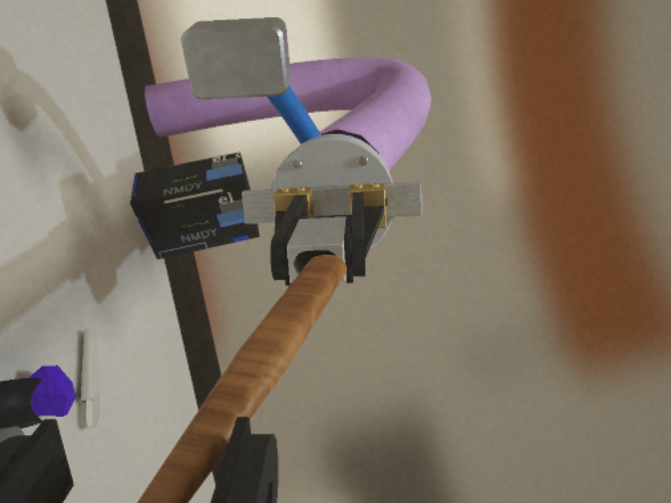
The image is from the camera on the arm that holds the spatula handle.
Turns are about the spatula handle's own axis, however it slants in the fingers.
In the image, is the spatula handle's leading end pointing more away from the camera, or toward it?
Away
